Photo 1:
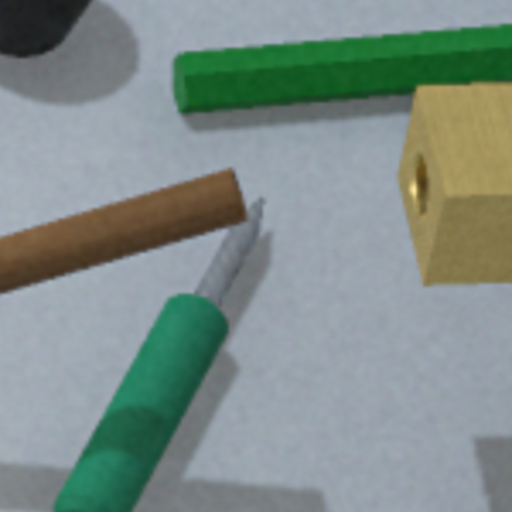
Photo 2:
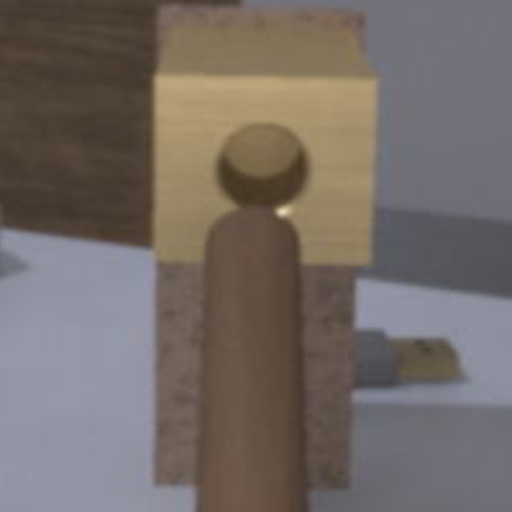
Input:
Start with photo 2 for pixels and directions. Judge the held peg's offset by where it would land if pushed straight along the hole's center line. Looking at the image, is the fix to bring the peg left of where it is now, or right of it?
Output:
The fix is to bring it right.
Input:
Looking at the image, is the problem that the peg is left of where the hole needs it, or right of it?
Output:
It's left of it.
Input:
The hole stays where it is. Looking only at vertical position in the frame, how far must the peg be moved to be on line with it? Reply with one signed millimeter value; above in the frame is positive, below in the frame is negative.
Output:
+2.1 mm
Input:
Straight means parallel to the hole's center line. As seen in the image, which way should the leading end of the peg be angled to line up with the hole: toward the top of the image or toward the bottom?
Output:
bottom
